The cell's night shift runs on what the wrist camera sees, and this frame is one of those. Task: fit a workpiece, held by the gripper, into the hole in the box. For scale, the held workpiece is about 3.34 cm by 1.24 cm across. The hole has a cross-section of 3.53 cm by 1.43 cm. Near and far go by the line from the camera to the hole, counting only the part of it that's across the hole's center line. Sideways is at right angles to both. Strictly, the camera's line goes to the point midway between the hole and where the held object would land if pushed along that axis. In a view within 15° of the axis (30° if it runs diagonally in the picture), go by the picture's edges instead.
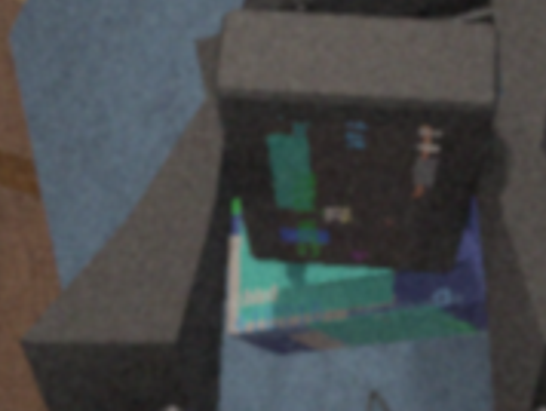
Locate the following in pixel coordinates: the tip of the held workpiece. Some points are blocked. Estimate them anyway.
[353, 234]
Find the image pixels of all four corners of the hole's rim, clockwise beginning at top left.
[283, 210], [467, 175], [472, 257], [282, 286]
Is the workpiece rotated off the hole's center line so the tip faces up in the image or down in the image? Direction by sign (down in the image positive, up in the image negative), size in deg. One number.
+20
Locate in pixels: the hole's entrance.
[372, 232]
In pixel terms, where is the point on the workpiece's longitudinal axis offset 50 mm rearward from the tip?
[357, 61]
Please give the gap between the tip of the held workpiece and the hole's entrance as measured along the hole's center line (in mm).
7.5 mm
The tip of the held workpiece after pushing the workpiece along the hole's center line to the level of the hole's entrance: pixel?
[373, 247]
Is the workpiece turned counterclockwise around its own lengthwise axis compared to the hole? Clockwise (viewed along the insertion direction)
no
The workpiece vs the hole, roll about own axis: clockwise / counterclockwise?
clockwise
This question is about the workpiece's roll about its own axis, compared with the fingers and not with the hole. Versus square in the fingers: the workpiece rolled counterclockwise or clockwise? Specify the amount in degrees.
clockwise, 4 degrees
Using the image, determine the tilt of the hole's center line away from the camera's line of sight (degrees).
31 degrees
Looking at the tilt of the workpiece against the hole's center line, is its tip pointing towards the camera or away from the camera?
away
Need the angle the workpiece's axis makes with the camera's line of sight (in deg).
24 degrees
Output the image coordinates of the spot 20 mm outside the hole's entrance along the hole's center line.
[317, 193]
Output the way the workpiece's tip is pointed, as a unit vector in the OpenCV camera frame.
[0.01, 0.45, 0.89]
